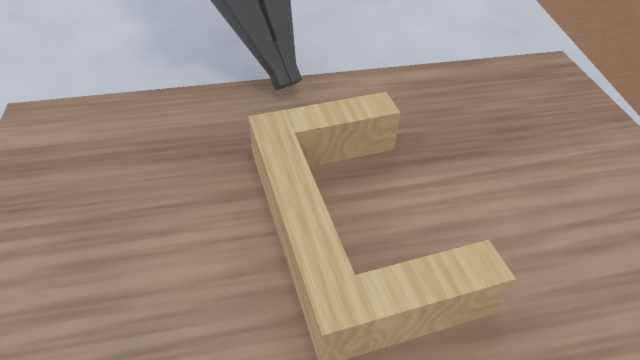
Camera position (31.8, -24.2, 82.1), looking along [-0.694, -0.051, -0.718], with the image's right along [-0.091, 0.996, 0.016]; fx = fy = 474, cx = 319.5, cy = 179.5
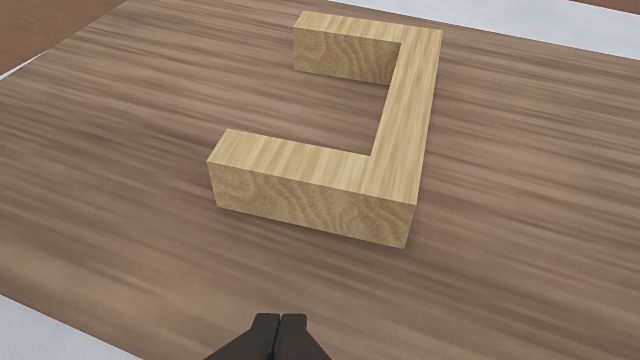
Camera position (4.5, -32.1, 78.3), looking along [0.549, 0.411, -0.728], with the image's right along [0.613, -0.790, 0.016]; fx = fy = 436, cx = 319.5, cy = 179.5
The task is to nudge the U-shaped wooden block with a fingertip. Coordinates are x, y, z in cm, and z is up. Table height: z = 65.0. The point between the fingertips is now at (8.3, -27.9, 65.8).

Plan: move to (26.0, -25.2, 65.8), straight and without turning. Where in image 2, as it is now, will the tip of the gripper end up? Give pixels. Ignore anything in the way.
(458, 54)

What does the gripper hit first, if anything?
The U-shaped wooden block
